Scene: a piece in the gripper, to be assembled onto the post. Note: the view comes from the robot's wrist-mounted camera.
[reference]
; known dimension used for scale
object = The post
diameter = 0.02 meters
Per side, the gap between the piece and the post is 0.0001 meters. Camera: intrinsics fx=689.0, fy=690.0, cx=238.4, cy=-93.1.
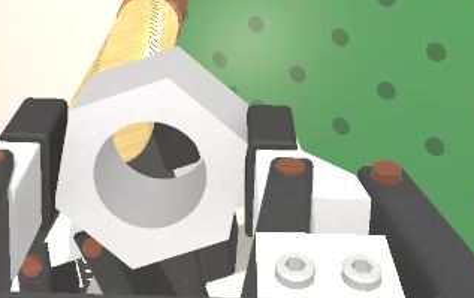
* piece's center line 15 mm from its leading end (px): [151, 169]
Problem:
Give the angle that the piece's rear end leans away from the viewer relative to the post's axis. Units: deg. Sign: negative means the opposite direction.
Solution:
-1
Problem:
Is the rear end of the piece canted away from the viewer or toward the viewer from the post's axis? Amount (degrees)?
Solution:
toward, 1°
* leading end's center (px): [162, 132]
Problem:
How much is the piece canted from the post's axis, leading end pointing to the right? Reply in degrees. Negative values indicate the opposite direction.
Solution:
1
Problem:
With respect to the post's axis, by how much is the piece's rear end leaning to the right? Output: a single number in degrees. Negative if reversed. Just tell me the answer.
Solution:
-1
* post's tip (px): [107, 127]
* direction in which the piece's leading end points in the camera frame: [0.02, -0.13, 0.99]
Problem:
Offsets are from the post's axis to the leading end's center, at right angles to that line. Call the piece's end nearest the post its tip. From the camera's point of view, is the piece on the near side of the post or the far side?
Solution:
The near side.
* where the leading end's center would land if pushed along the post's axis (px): [168, 104]
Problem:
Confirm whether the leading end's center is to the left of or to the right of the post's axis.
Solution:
right
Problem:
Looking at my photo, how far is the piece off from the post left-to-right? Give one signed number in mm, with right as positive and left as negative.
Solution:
+11 mm
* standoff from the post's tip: 12 mm
